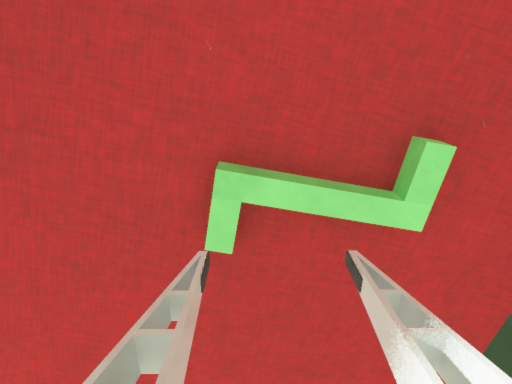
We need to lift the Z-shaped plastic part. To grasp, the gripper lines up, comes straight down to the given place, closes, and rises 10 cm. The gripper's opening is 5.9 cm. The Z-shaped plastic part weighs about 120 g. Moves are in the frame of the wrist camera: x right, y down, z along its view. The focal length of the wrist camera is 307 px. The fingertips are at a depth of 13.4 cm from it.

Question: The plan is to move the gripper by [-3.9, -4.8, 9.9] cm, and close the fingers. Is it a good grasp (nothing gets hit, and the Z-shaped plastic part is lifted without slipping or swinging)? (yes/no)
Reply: no
